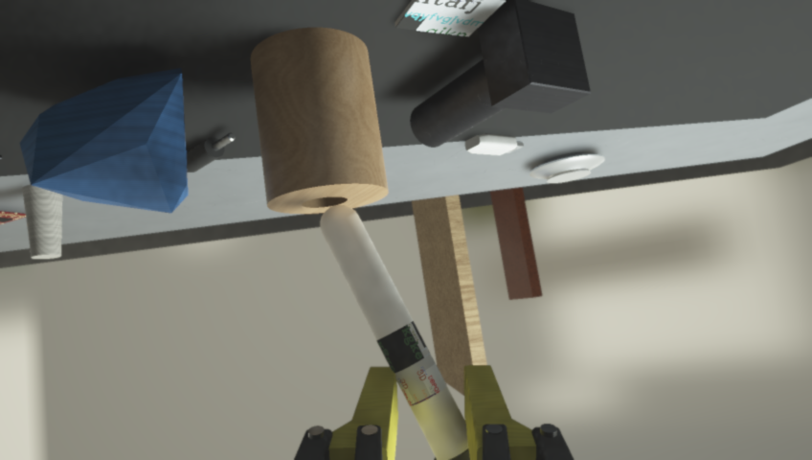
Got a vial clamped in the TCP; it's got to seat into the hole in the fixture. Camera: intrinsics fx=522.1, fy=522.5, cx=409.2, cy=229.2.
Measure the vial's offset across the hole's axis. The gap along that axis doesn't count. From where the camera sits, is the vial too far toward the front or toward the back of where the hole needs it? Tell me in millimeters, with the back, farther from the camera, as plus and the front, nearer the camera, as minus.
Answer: -3 mm

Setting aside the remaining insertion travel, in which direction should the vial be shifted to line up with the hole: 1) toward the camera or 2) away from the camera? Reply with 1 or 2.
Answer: 2

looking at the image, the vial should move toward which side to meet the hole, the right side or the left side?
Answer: the left side

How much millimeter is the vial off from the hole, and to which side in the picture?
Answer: 2 mm to the right

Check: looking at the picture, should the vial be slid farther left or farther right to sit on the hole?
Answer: Farther left

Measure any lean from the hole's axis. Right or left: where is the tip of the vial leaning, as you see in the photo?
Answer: left

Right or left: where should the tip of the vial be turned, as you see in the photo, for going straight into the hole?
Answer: right

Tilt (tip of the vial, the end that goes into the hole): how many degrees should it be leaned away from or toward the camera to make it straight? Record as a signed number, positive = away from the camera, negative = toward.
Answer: -3°

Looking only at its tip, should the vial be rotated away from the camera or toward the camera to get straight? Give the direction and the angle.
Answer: Toward the camera, 3°
